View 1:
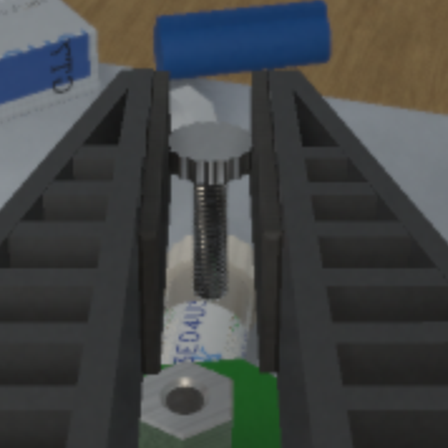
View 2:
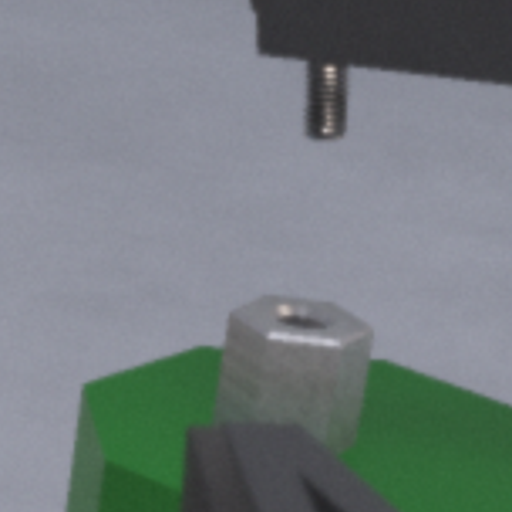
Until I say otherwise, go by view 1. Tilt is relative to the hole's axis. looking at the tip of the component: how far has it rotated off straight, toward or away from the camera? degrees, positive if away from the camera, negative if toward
-7°
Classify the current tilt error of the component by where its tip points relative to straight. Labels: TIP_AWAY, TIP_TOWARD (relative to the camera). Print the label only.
TIP_TOWARD
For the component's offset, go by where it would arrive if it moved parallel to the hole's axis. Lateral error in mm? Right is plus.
3 mm
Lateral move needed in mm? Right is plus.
-3 mm
